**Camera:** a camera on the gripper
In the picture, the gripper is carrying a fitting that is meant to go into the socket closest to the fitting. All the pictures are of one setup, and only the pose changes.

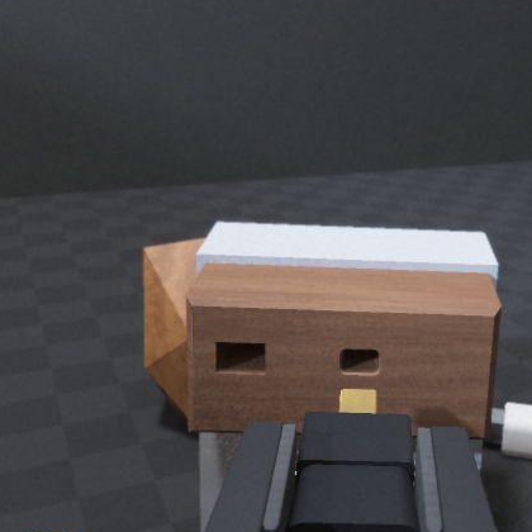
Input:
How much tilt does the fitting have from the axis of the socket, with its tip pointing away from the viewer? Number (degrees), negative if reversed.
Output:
0

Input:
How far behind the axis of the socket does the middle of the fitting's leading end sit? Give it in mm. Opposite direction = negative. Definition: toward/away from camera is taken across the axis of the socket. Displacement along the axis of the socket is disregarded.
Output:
0.0

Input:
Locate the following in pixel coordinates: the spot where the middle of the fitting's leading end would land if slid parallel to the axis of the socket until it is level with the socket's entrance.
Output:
(360, 362)

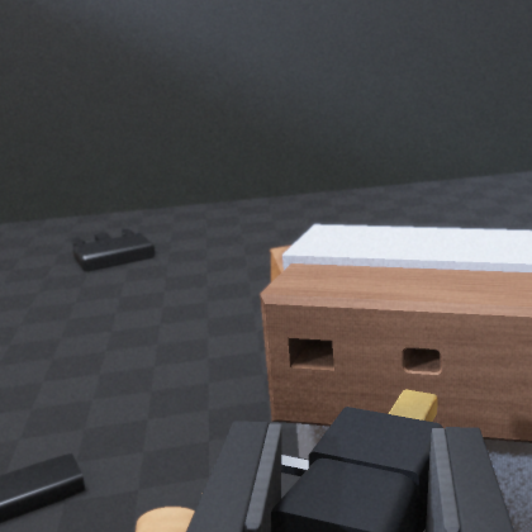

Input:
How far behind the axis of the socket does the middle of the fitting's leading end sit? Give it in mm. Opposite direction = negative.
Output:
-2.2

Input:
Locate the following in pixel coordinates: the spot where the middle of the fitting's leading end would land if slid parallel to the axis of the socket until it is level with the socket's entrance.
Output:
(437, 356)

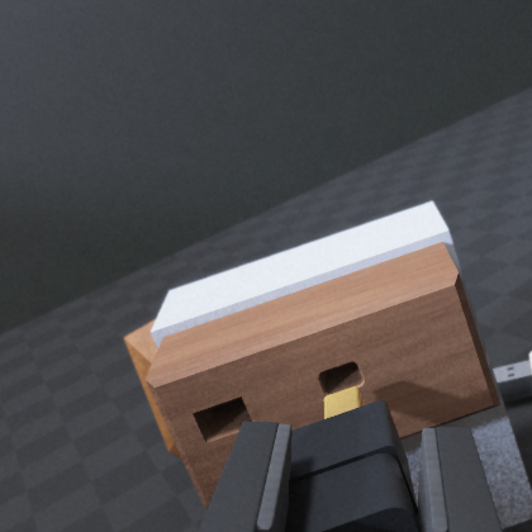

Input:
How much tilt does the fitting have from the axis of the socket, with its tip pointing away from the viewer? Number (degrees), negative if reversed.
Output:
0

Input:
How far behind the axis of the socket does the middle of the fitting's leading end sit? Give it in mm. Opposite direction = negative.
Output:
0.1

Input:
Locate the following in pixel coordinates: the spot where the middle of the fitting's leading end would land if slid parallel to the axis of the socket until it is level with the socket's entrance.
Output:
(342, 379)

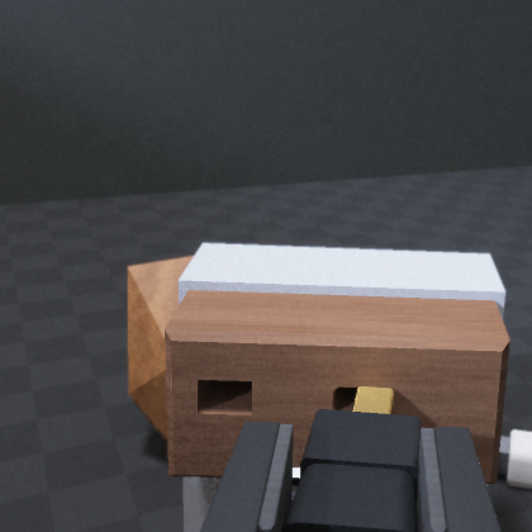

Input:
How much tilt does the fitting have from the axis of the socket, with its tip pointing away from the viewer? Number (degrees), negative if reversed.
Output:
-1

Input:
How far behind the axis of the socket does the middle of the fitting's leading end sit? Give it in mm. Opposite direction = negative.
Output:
-1.2

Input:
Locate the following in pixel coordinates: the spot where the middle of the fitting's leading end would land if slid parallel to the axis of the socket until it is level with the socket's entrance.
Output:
(375, 395)

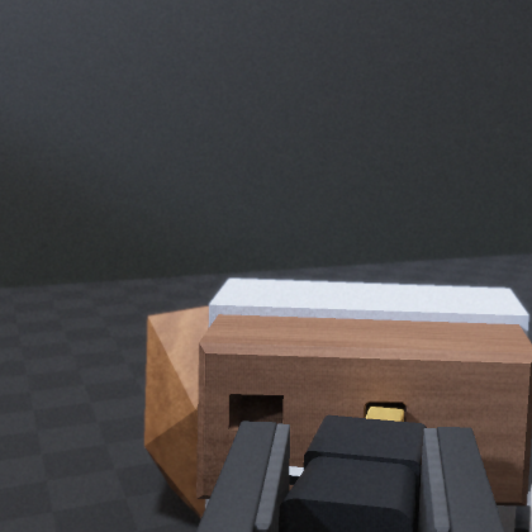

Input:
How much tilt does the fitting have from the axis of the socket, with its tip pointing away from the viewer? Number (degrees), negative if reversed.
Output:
0

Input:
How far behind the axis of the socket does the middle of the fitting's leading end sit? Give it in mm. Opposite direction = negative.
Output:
0.1

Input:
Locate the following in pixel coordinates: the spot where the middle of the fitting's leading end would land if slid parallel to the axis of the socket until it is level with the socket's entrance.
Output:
(386, 416)

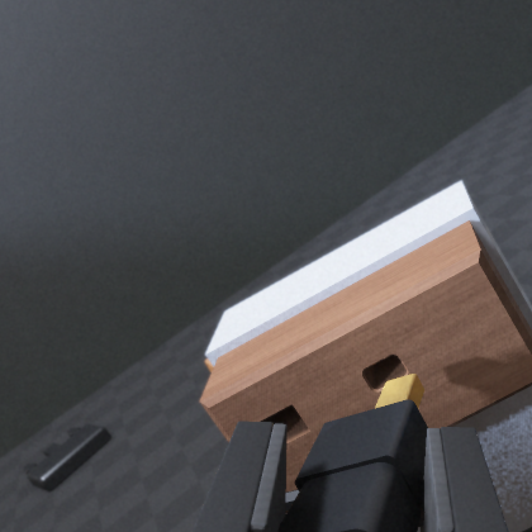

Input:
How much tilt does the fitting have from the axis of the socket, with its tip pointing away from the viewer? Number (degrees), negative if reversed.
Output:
-6

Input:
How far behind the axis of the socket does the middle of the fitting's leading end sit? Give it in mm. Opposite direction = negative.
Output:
-2.1

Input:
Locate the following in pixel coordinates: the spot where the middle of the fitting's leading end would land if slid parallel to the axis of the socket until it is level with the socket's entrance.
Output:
(403, 361)

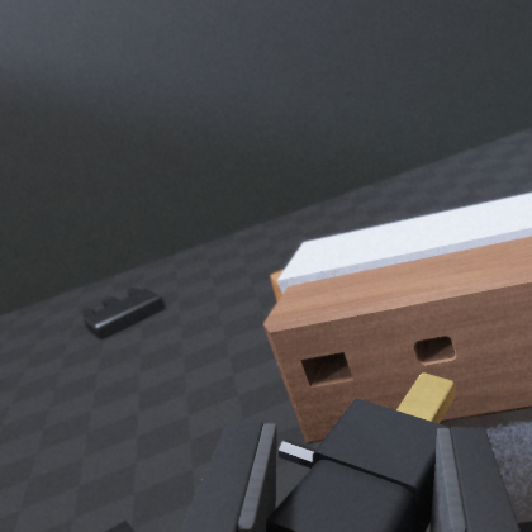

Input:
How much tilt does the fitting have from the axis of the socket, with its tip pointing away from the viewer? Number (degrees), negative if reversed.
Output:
-8

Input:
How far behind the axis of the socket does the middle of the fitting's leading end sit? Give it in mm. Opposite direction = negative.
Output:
-4.7

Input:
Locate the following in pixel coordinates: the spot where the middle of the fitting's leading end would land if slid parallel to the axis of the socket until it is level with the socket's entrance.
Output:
(447, 331)

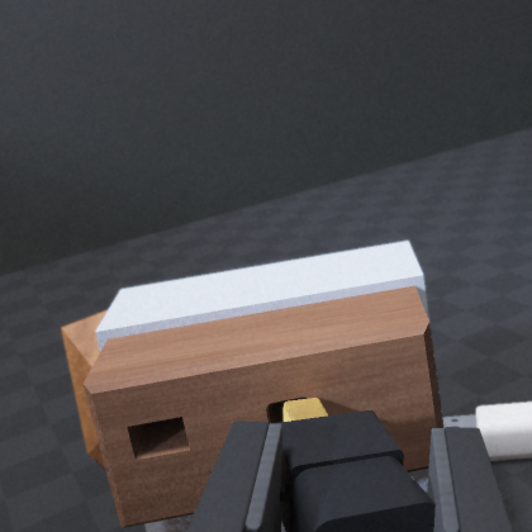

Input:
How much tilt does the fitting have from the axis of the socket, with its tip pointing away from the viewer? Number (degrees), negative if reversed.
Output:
3

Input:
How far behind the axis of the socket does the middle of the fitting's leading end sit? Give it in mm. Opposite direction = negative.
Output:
-1.5

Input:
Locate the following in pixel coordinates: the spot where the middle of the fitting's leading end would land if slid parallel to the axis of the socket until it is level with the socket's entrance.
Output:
(300, 406)
